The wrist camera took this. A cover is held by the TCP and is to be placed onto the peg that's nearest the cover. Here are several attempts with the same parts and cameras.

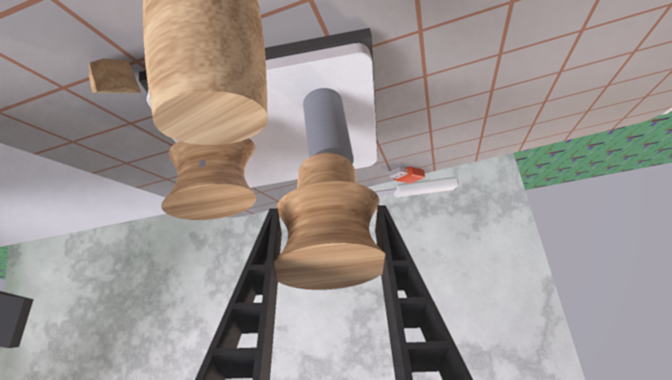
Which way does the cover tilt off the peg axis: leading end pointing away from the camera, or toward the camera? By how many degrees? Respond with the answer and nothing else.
away, 12°

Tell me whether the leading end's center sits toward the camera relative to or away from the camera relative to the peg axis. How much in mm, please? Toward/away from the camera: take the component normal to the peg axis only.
toward, 1.0 mm

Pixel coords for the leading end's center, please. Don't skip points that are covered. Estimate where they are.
(326, 175)

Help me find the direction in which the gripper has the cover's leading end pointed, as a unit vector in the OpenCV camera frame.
[-0.03, -0.69, 0.72]

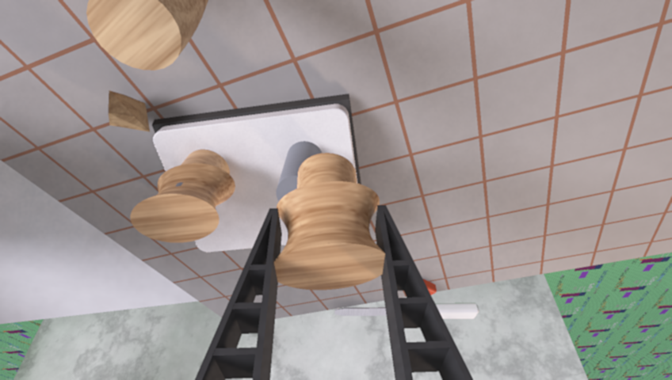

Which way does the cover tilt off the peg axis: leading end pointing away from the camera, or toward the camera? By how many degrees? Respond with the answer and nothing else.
toward, 12°

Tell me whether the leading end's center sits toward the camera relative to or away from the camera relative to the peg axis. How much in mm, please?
toward, 12.8 mm

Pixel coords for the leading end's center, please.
(326, 175)

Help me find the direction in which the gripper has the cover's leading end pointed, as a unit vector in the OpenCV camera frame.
[-0.03, -0.69, 0.72]

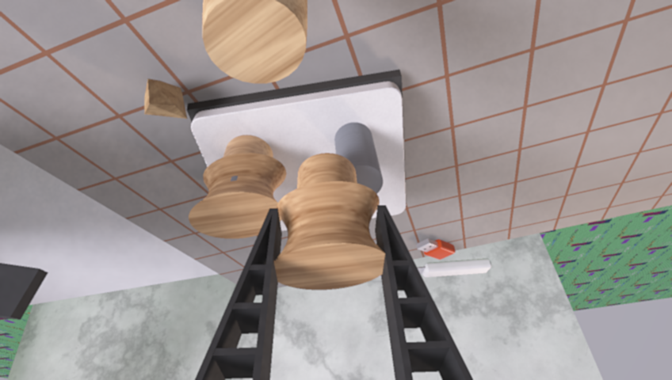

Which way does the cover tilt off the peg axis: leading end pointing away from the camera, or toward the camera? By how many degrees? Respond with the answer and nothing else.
toward, 5°

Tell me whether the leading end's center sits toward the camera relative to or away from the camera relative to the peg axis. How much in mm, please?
toward, 6.5 mm

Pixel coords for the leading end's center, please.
(326, 175)

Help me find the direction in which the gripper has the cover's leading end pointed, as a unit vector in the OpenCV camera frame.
[-0.03, -0.69, 0.72]

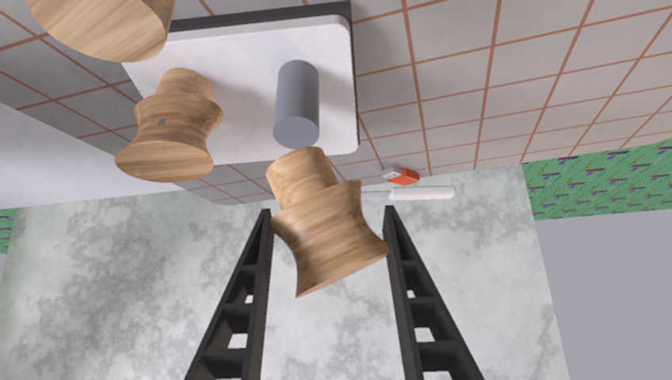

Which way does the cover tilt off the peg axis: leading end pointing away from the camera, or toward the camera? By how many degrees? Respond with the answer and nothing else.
toward, 15°

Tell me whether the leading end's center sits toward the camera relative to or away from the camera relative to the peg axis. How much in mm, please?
away, 0.3 mm

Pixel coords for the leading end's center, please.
(294, 163)

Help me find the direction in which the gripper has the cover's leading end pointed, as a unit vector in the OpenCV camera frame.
[-0.42, -0.87, 0.27]

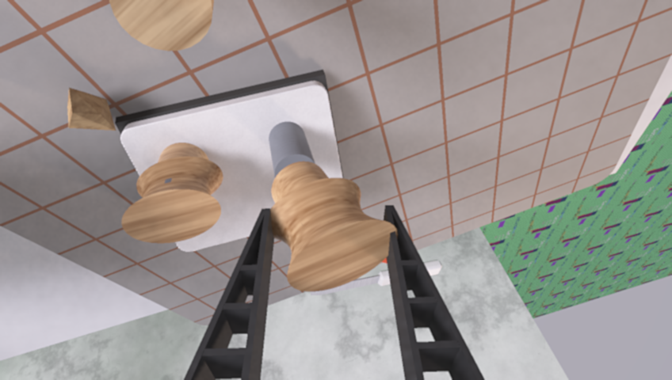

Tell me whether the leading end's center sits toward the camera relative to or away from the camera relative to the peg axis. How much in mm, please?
0.0 mm

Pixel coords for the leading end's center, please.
(299, 186)

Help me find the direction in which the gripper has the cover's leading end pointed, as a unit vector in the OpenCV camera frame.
[-0.39, -0.50, 0.77]

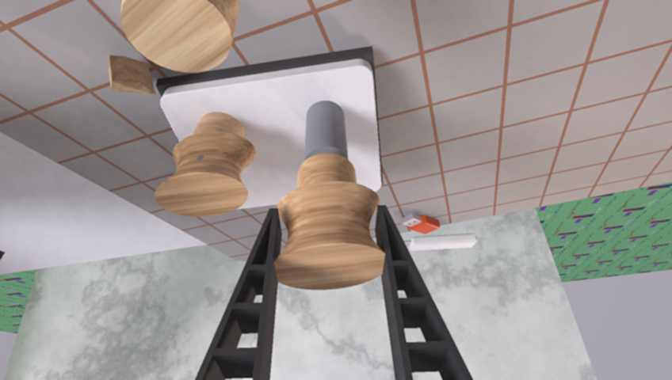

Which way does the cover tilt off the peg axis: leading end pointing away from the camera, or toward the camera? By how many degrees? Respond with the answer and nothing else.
0°

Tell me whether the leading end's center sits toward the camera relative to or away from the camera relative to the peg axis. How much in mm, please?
0.0 mm

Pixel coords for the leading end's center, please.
(326, 175)

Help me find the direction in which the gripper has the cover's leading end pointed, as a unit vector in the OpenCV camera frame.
[-0.03, -0.69, 0.72]

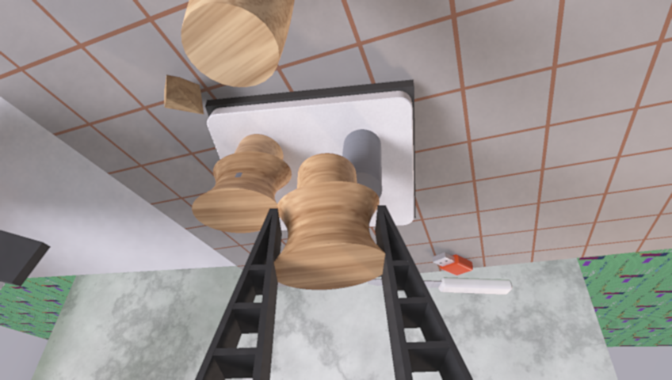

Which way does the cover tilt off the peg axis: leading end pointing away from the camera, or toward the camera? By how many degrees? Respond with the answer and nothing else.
toward, 5°

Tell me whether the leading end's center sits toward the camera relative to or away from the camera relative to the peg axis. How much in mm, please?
toward, 6.8 mm

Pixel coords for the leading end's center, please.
(326, 175)

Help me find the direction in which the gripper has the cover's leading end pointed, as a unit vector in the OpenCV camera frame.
[-0.03, -0.69, 0.72]
